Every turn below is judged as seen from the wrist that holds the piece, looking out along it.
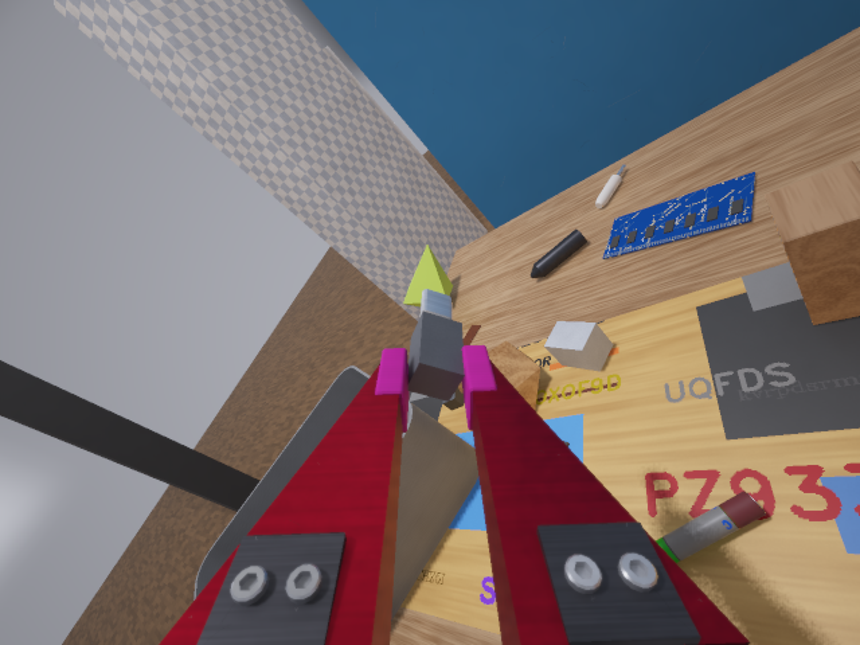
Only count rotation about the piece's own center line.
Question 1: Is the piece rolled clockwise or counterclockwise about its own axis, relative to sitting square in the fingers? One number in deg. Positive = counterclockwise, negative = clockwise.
-22.1
